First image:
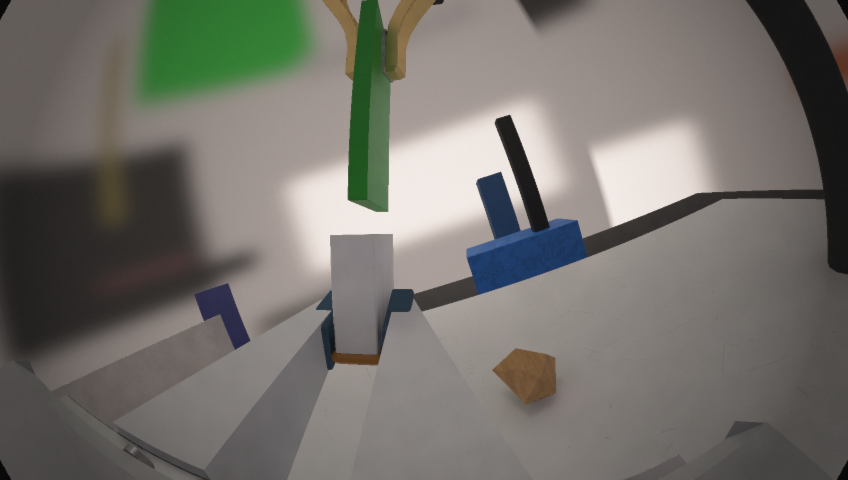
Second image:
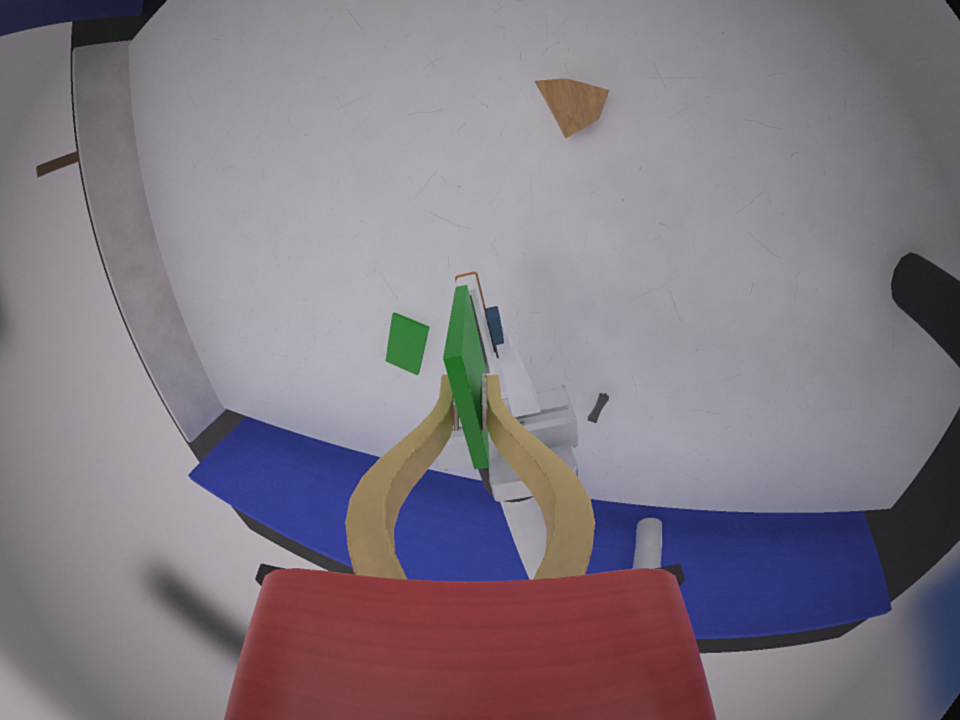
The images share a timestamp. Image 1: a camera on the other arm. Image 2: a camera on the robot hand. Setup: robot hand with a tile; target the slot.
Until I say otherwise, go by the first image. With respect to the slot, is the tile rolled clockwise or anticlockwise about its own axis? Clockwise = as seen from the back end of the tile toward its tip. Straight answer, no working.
clockwise
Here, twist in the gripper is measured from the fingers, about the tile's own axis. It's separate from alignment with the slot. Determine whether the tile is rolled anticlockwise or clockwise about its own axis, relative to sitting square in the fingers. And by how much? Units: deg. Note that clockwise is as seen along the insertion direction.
anticlockwise, 12 deg
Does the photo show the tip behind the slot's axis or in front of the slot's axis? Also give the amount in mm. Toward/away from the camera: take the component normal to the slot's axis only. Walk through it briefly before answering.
The first image: tip at (372, 207), slot at (369, 234)
The second image: tip at (471, 329), slot at (475, 337)
Let g be the gap along the axis, d the offset away from the first image's camera, and s the offset to the right in the first image
s ≈ 1.3 mm
In the first image it looks 11.4 mm out along the axis: 1.0 g = 11.4
In the second image it looks -4.5 mm out along the axis: 0.42 g - 0.84 d - 0.35 s = -4.5
Solving: g = 11.4 mm, d = 10.5 mm
Answer: behind, 10.5 mm
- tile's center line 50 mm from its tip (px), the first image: (374, 98)
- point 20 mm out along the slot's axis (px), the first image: (369, 183)
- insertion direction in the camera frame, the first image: [0.01, 1.00, 0.02]
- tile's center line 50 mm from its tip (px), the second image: (470, 371)
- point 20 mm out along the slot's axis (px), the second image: (475, 351)
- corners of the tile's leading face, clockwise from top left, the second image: (455, 286), (467, 284), (485, 368), (475, 370)
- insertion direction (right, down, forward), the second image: [0.02, -0.46, 0.89]
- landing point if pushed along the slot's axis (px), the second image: (471, 322)
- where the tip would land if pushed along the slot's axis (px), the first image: (372, 234)
